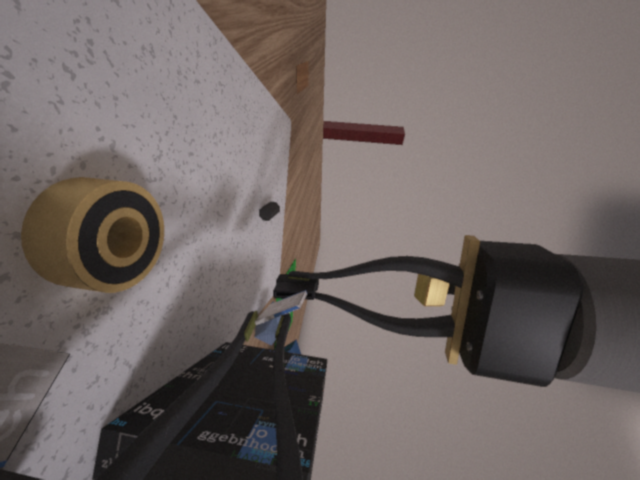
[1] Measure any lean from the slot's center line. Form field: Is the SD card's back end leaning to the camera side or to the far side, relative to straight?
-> The back end leans 15° to the camera side.

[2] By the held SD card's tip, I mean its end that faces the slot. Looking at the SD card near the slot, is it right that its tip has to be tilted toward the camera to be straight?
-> Yes

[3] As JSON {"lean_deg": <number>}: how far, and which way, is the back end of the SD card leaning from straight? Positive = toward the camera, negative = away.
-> {"lean_deg": 15}

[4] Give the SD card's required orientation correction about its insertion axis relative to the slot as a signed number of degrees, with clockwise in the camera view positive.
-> 23°

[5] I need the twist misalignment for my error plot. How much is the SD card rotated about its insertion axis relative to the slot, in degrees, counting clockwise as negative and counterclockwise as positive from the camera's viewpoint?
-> 23°

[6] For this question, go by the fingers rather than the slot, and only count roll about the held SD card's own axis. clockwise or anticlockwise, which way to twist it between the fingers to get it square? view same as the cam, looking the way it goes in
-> clockwise

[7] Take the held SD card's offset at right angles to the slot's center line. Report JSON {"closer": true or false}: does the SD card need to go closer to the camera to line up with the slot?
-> {"closer": false}

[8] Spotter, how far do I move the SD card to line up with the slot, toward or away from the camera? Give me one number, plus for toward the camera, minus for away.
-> -5.9 mm

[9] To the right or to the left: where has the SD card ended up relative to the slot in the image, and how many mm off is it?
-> To the left, 2.2 mm
